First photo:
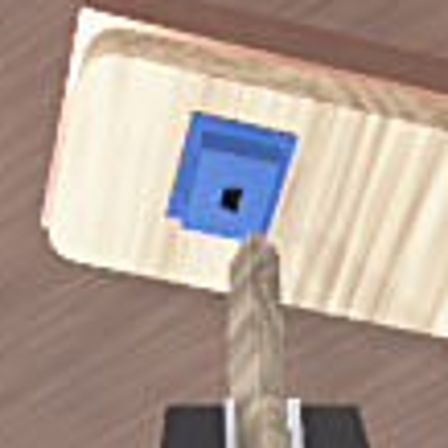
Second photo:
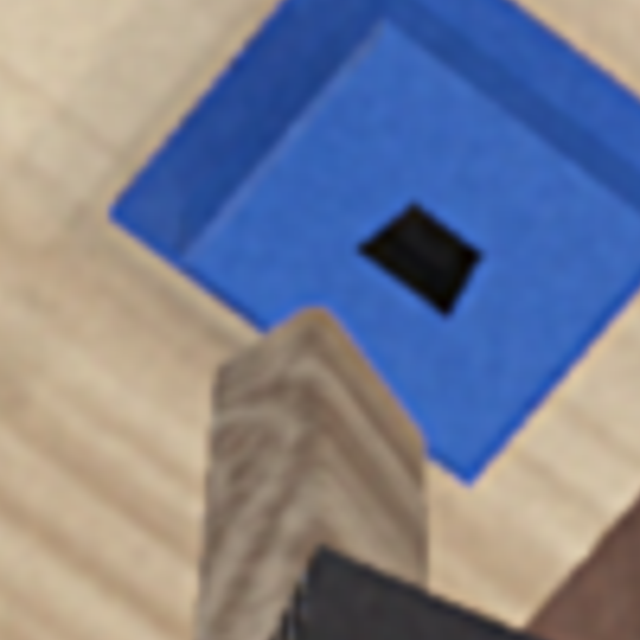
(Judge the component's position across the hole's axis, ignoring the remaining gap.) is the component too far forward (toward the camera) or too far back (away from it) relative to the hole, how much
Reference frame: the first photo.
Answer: too far back, 3.1 mm
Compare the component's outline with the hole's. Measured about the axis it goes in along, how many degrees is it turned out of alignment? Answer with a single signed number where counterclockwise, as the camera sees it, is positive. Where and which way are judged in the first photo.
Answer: -16 degrees
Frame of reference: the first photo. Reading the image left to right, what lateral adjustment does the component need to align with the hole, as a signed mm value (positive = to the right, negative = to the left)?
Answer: -2.8 mm
